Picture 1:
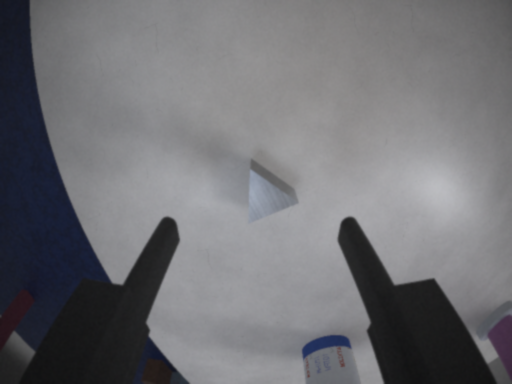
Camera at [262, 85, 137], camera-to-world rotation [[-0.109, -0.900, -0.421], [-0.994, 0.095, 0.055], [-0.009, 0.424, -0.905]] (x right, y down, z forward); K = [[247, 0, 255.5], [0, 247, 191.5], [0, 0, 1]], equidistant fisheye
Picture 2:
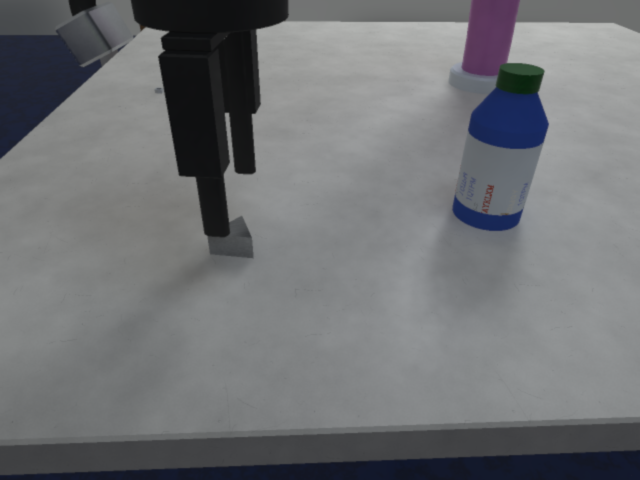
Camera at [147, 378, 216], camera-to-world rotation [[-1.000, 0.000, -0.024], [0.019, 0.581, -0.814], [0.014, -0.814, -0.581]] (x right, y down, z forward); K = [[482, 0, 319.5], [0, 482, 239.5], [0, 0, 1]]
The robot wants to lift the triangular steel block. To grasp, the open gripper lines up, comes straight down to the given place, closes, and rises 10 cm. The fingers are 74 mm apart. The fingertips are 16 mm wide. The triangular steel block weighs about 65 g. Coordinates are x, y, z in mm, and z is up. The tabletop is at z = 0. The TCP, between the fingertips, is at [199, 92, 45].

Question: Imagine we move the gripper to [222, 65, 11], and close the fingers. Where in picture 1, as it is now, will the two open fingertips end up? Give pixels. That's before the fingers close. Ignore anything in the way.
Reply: [234, 155] and [366, 157]

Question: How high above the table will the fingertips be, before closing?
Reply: 11 mm

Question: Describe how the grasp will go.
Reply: A finger catches its edge, and pushes it aside.

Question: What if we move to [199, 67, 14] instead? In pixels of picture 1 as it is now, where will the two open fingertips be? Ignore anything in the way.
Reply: [235, 196] and [362, 195]

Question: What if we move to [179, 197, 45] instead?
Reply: [54, 259] and [142, 273]

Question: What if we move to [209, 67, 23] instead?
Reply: [232, 186] and [370, 187]

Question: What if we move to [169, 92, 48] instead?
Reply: [192, 281] and [334, 280]

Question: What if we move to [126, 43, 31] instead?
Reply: [286, 303] and [387, 293]

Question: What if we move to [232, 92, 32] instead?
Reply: [171, 155] and [332, 154]
